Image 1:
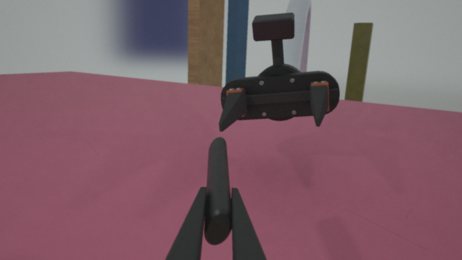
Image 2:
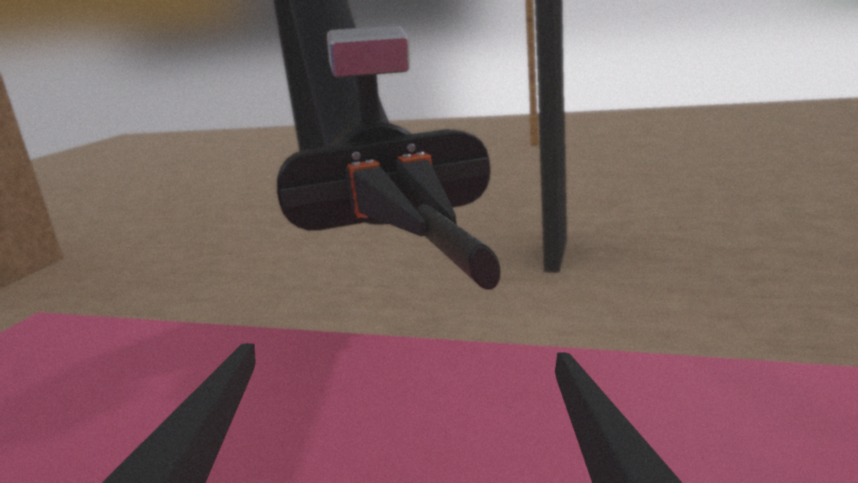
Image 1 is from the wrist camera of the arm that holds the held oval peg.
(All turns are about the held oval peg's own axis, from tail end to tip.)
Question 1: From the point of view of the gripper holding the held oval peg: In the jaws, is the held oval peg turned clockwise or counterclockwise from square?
Clockwise
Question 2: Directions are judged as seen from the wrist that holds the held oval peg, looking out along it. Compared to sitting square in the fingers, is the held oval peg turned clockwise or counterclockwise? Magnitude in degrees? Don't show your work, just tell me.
Clockwise, 14°
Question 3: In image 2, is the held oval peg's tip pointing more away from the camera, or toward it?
Toward
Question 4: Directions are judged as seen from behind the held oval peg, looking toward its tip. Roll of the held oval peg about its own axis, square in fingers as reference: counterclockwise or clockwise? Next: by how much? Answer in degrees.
Clockwise, 14°
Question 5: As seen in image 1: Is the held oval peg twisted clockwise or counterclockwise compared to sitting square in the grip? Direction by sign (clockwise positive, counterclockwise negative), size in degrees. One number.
14
